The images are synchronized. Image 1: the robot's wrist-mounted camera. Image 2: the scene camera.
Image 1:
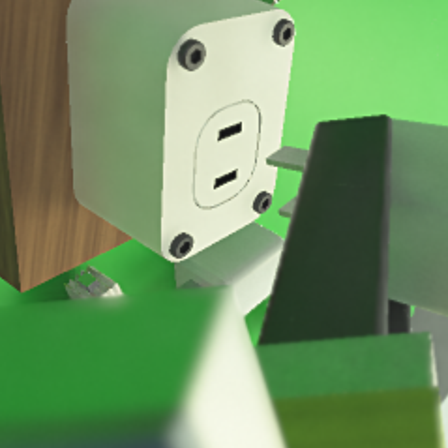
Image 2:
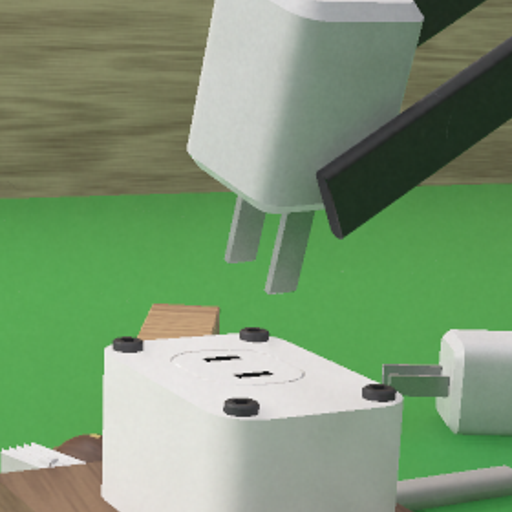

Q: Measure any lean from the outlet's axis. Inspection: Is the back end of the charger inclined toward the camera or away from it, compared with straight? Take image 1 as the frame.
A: The back end is inclined 11° toward the camera.
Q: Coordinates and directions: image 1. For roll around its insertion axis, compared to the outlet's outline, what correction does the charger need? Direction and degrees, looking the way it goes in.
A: Clockwise 10°
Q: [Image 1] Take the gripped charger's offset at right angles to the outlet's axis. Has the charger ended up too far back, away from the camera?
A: No
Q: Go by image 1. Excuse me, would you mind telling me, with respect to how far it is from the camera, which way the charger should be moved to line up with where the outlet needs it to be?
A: Farther from the camera
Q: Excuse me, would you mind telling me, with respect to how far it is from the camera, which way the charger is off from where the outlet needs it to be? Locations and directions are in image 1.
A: Too near the camera
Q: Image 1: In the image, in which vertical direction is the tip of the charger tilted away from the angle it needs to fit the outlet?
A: Down
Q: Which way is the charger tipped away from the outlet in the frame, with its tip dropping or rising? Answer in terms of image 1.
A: dropping
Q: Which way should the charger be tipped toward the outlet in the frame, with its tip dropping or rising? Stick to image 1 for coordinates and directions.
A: rising
